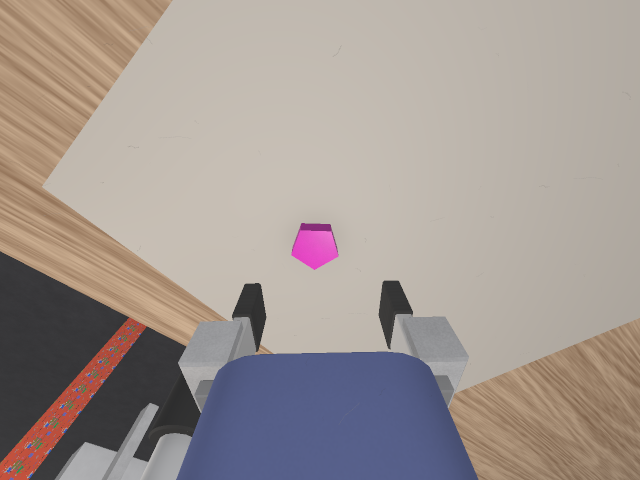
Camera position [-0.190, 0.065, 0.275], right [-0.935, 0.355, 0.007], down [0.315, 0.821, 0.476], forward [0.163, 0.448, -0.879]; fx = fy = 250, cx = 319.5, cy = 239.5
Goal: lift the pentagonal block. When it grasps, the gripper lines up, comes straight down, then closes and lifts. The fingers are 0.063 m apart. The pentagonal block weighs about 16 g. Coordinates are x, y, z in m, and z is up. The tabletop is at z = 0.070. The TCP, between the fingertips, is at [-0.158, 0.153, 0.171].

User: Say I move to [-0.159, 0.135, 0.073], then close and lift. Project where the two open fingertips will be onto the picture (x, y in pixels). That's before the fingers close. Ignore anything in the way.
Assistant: [276, 207] and [350, 205]

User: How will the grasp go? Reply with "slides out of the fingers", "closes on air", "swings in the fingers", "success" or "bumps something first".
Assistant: closes on air

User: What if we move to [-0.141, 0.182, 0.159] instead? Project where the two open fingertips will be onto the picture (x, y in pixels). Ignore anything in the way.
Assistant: [263, 328] and [361, 326]

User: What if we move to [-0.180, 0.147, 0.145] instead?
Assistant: [299, 255] and [403, 253]

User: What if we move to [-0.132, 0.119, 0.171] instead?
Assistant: [186, 267] and [312, 265]

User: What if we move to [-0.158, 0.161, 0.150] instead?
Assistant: [274, 287] and [374, 285]
